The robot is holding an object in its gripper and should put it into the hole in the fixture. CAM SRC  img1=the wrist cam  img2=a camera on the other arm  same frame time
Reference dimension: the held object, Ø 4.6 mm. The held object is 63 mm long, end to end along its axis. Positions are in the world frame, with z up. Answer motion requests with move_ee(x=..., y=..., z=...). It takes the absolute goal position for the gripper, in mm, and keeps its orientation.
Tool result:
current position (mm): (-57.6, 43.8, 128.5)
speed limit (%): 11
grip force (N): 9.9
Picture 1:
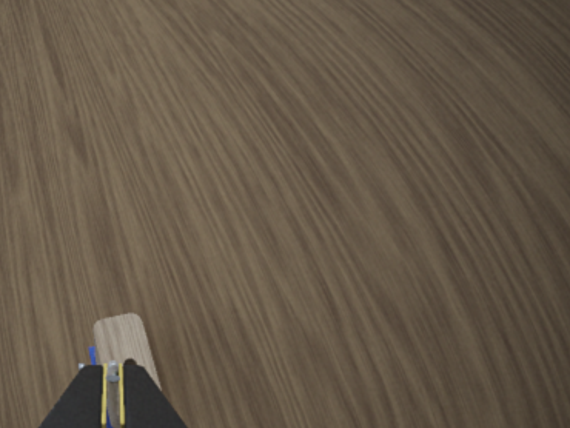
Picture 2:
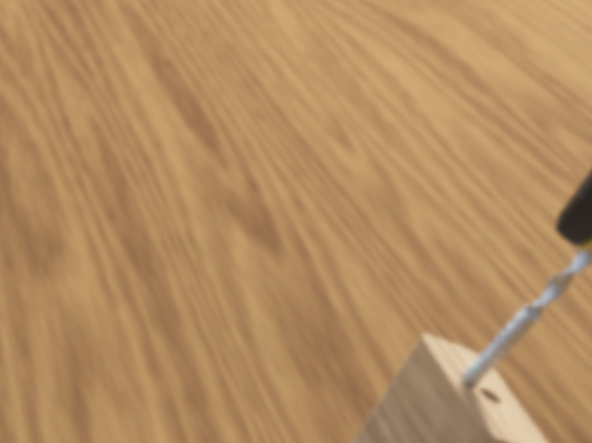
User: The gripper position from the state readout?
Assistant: (-57.6, 43.8, 128.5)
